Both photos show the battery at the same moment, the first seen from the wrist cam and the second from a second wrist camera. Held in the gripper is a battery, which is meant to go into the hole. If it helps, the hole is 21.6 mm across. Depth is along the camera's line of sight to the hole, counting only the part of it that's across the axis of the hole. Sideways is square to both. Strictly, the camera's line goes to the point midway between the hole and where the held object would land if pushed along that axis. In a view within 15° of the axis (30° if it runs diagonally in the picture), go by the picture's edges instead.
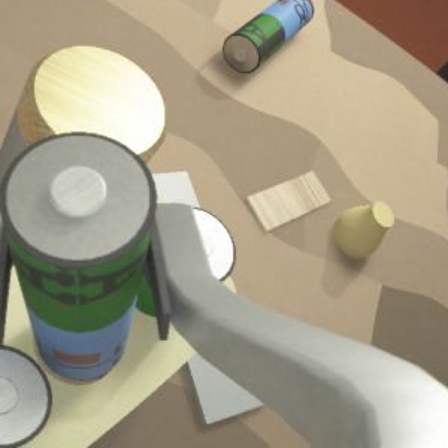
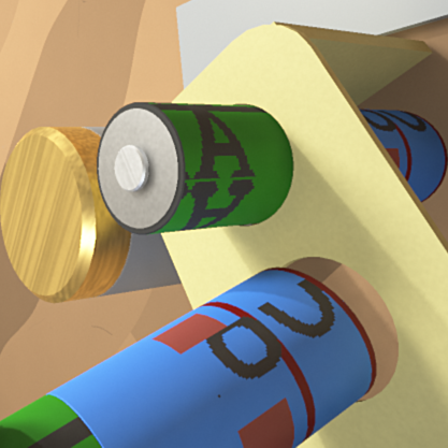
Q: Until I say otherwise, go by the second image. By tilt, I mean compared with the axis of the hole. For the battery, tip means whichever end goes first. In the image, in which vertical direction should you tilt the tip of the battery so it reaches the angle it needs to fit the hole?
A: Down
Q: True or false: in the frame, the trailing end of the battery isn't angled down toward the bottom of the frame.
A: False
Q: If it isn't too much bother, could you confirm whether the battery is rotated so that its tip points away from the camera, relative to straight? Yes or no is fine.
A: No
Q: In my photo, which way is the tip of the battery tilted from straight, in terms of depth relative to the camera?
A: Toward the camera
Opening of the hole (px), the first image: [76, 342]
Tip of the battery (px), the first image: [81, 338]
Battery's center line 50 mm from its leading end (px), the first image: [79, 255]
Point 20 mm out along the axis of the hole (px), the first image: [104, 320]
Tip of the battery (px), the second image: [306, 331]
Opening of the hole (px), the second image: [323, 327]
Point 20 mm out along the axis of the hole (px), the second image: [230, 349]
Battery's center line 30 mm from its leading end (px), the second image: [154, 432]
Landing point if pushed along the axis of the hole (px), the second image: [322, 327]
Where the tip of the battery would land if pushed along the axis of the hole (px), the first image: [76, 342]
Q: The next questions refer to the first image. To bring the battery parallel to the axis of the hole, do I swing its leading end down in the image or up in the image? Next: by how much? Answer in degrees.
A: Up, 1 deg
